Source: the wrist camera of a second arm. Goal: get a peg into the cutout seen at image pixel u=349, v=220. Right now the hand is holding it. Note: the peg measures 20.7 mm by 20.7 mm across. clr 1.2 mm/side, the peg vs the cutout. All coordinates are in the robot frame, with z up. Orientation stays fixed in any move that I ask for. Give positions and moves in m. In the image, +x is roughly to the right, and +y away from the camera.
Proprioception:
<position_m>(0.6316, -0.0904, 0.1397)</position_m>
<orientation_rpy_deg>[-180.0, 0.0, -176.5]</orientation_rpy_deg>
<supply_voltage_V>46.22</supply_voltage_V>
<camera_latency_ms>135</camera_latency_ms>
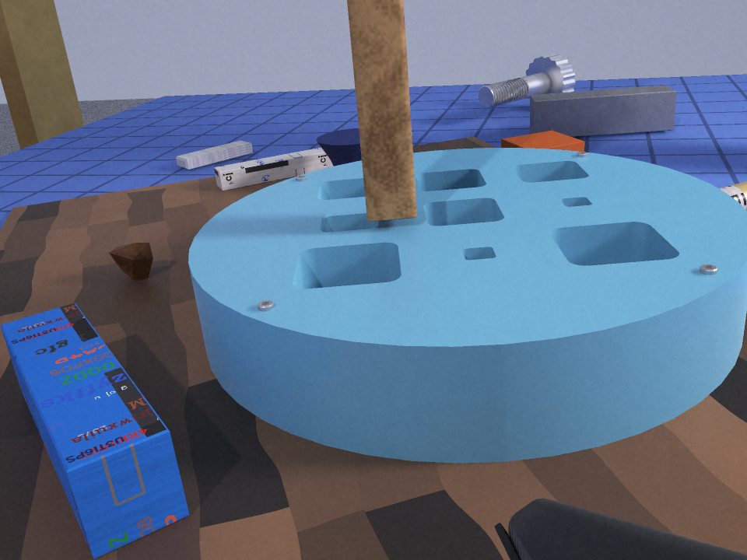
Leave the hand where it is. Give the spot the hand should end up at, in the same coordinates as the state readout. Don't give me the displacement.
(0.6316, -0.0904, 0.1397)
